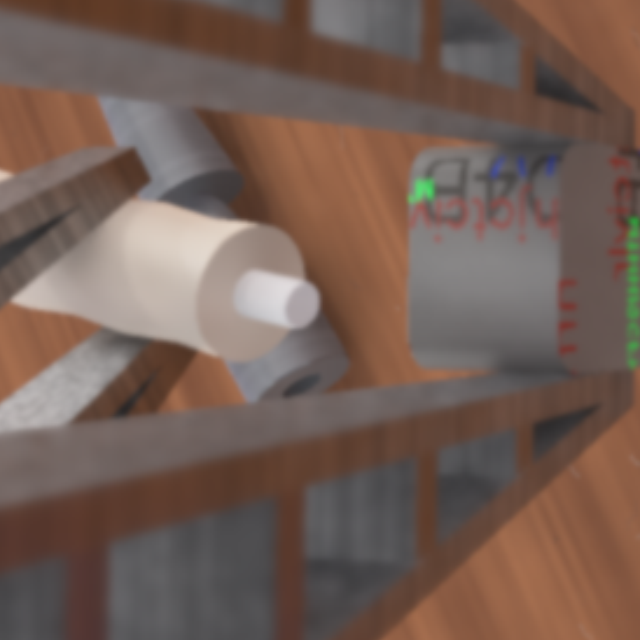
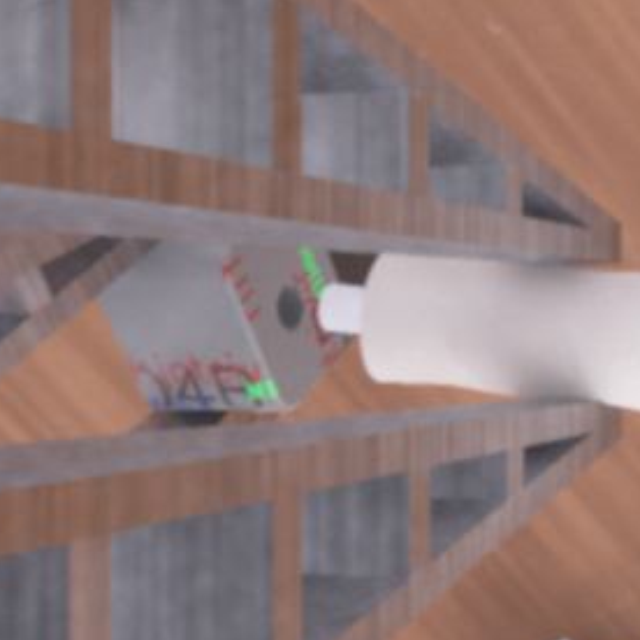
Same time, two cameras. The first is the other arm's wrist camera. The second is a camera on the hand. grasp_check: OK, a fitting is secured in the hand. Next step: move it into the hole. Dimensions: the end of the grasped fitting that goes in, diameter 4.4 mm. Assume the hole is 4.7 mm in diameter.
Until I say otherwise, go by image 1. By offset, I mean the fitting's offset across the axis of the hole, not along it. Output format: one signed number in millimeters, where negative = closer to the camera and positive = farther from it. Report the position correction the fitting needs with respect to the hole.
8.1
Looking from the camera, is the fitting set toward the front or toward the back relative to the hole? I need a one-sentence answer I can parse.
It is set toward the front.
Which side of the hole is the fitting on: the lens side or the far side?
the lens side
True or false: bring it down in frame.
False
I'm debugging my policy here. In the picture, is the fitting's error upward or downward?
Downward
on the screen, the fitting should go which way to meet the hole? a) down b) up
b
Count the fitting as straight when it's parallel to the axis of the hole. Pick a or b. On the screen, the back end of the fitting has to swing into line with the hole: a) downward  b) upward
a
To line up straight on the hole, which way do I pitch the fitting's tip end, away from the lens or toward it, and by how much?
Away from the lens, 2.7°
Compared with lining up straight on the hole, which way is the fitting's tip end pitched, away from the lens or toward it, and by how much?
Toward the lens, 2.7°
